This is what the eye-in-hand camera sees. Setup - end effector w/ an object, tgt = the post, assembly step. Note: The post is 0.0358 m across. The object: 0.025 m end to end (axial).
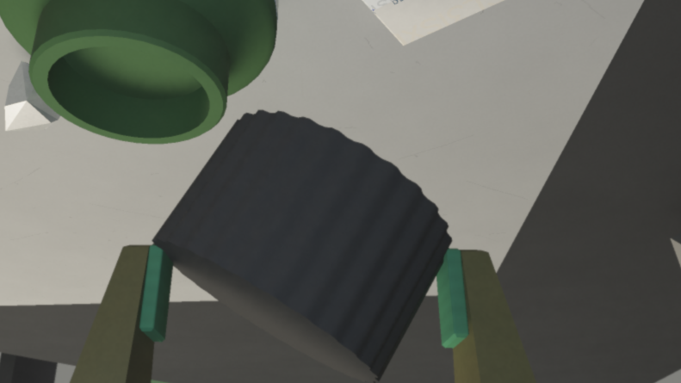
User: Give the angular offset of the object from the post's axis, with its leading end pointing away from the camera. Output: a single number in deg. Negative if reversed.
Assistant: -7

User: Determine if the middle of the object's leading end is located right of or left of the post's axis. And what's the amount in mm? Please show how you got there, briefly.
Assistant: Leading end at (336, 194), post at (131, 98)
Gap along the axis ≈ 18.5 mm
Pushed straight on, it lands at (336, 104)
Its miss has a component of 205.1 px right
Scale that way ≈ 5.35 px/mm
Offset = 205.1 / 5.35 = 38.3 mm
=> right, 38.3 mm

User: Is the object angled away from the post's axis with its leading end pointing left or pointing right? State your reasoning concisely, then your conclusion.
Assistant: Leading end at (336, 194)
20 mm back along its center line: (277, 288)
If it were straight, that would be at (337, 304)
The difference has a component of 58.1 px left
At about 5.94 px/mm, that's 58.1 / 5.94 = 9.8 mm
Its rear end leans asin(9.8 / 20) = 29° that way, so its leading end points right
=> right

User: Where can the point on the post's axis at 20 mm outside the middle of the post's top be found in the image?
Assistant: (117, 195)
